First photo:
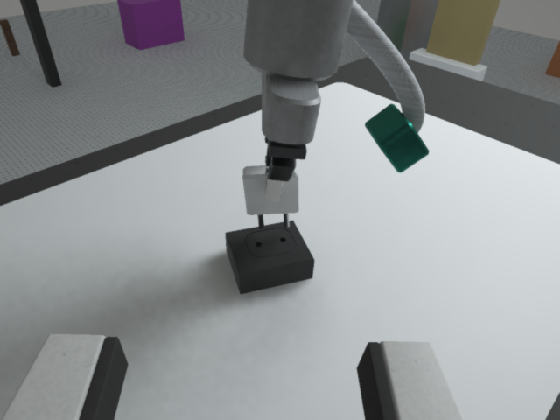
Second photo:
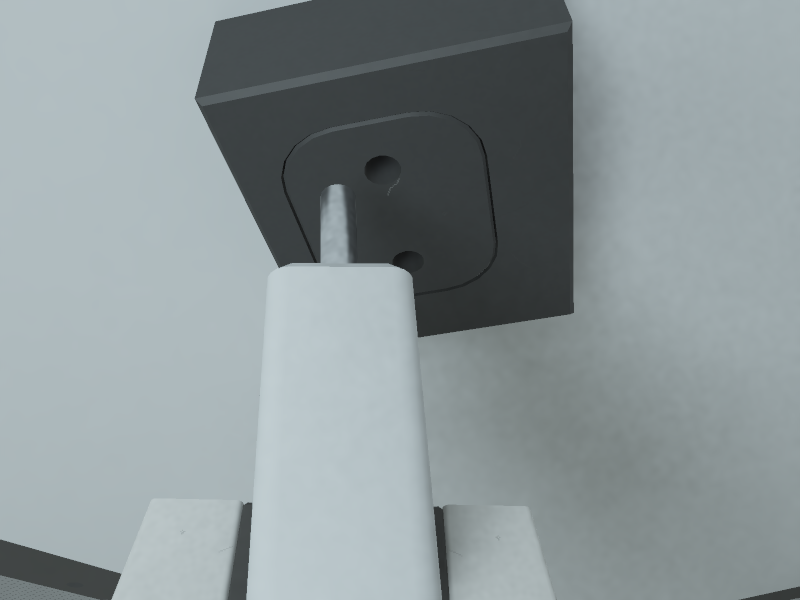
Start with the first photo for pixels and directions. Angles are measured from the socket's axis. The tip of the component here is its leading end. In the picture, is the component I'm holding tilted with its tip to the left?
No
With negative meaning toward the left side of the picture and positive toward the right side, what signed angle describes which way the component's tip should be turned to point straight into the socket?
-4°
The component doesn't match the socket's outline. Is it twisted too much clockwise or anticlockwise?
clockwise
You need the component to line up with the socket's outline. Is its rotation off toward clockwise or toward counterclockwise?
It's off toward clockwise.
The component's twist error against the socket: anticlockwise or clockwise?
The twist error is clockwise.
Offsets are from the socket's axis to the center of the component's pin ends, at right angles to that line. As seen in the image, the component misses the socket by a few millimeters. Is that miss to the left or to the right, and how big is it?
To the right, 2.2 mm
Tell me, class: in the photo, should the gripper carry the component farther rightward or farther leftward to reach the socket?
It should carry it farther leftward.
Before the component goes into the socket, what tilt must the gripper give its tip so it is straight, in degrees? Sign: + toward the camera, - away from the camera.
+2°
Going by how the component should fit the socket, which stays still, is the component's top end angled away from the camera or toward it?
The top end is angled 2 degrees toward the camera.
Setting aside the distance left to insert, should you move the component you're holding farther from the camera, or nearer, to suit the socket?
Nearer
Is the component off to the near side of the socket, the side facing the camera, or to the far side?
far
